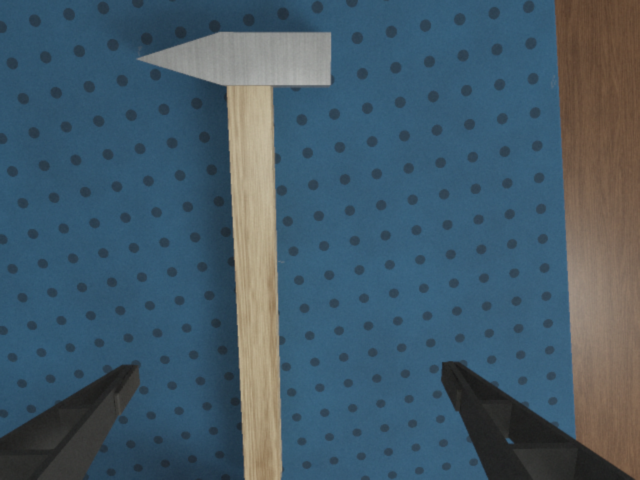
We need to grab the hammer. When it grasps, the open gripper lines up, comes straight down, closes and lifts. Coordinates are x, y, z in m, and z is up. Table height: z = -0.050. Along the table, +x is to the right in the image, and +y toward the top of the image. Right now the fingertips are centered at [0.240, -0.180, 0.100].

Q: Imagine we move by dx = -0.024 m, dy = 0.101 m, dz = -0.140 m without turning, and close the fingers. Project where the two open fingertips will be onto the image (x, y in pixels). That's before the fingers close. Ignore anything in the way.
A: [168, 41] and [332, 41]

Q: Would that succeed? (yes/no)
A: no

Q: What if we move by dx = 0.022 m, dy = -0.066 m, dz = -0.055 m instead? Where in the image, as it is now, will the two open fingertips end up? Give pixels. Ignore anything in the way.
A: [255, 450] and [451, 448]

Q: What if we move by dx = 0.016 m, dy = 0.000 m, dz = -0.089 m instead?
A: [245, 270] and [426, 269]

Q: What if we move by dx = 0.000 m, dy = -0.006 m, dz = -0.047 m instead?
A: [184, 323] and [407, 321]
